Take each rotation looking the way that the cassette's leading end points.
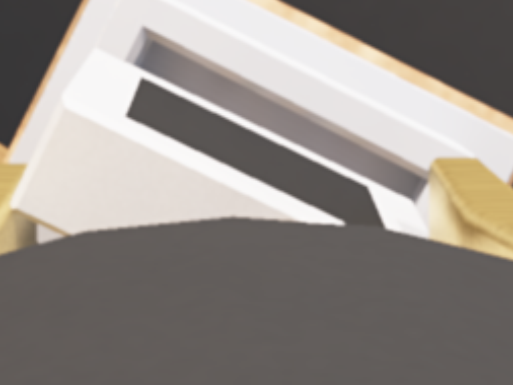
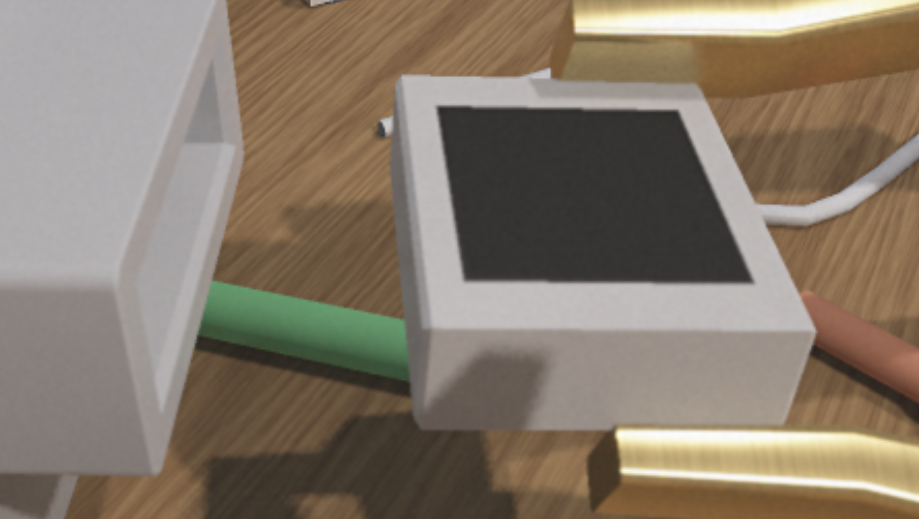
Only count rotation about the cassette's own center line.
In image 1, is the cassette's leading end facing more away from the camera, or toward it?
away

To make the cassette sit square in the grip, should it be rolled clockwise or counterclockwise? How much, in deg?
counterclockwise, 27°
